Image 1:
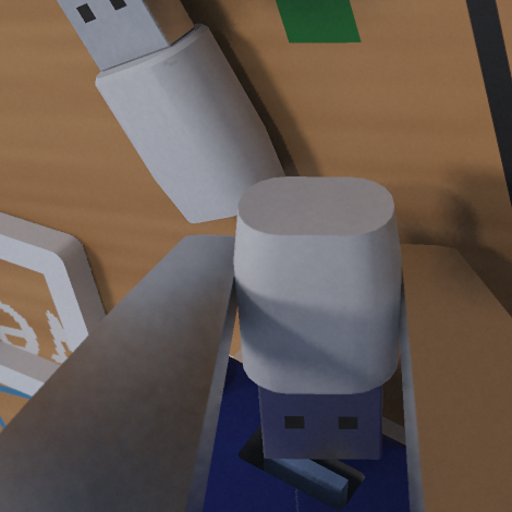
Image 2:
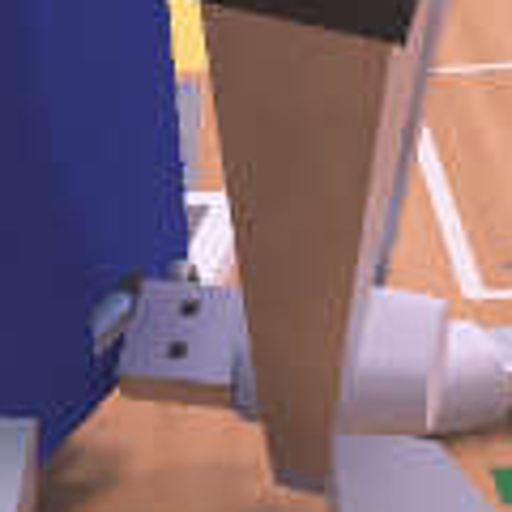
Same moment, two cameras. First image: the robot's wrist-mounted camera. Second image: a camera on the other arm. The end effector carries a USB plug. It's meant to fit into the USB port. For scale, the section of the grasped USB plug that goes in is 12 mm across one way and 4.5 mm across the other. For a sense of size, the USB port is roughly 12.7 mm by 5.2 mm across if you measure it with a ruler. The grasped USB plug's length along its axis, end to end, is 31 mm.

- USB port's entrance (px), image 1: [300, 465]
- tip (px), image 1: [323, 443]
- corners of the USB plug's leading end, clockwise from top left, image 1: [266, 426], [381, 427], [381, 461], [263, 460]
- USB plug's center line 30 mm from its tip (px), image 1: [316, 211]
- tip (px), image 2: [132, 338]
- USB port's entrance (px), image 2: [118, 309]
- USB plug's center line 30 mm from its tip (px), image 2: [430, 364]
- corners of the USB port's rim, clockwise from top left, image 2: [90, 309], [140, 262], [145, 310], [95, 358]
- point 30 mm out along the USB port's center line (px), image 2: [409, 331]
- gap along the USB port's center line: 1.7 mm
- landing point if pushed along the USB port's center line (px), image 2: [116, 337]
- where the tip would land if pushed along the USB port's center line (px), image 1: [322, 453]
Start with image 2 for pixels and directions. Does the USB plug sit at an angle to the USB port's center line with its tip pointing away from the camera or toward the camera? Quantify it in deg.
toward, 5.9 deg
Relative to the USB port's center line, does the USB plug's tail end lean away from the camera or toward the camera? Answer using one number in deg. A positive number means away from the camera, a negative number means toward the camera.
5.9
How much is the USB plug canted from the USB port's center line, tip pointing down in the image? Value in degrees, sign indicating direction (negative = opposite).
-0.5
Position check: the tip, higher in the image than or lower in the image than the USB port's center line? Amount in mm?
lower, 2.7 mm
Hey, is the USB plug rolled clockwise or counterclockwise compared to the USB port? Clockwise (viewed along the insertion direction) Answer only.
counterclockwise
